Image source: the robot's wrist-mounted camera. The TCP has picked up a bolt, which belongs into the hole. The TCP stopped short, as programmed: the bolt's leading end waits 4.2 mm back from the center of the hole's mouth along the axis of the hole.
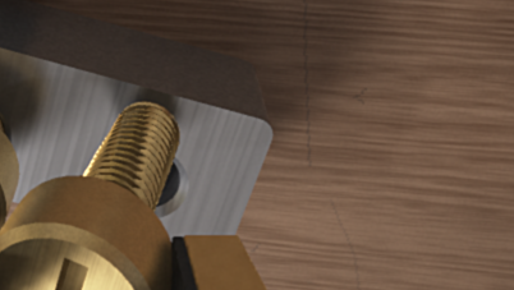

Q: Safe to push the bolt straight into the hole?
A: Not yet. Tilt the bolt's back end 11° to the right, pivoting on its leading end. Move the bolt 17 mm further from the camera. Then slide it straight in.
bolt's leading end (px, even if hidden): [148, 131]
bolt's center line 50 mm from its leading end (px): [85, 262]
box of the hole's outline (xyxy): [112, 153, 180, 212]
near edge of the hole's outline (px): [147, 153]
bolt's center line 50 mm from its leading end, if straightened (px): [141, 277]
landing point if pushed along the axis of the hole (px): [148, 122]
